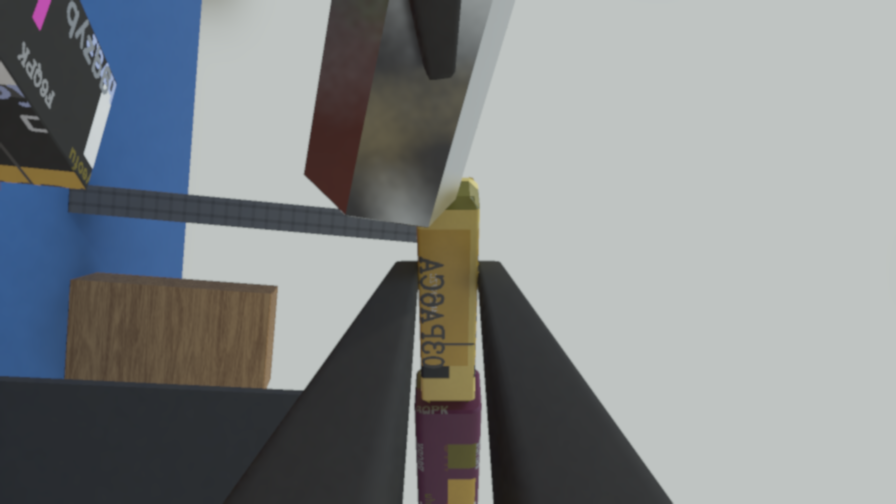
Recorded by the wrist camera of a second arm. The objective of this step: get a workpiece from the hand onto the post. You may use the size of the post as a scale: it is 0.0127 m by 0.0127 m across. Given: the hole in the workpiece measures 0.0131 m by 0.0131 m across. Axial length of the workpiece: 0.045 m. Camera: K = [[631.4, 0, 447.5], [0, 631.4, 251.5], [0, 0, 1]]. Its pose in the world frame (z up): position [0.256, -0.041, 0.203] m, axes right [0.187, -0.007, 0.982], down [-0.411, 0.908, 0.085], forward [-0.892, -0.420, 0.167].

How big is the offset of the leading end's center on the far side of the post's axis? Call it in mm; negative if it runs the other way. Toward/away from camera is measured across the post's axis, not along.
-8.1

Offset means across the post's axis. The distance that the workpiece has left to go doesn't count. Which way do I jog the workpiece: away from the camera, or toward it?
away

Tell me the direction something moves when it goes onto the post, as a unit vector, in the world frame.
[-0.81, 0.56, 0.16]

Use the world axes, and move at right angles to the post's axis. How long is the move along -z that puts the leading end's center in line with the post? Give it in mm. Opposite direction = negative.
-13.1

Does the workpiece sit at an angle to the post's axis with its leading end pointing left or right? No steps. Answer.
left

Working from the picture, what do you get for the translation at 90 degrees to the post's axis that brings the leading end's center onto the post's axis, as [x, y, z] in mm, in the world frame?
[-2.5, -7.4, 13.1]

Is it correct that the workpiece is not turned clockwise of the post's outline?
Yes

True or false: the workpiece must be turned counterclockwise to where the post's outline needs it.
False

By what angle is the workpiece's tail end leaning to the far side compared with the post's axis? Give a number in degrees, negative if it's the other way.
-1.0
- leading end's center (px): (381, 188)
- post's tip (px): (447, 186)
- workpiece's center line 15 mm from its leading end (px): (399, 113)
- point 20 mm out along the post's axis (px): (447, 89)
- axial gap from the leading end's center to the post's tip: 3.8 mm
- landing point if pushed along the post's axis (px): (382, 206)
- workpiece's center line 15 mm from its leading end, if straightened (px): (377, 111)
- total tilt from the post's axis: 14.8 degrees
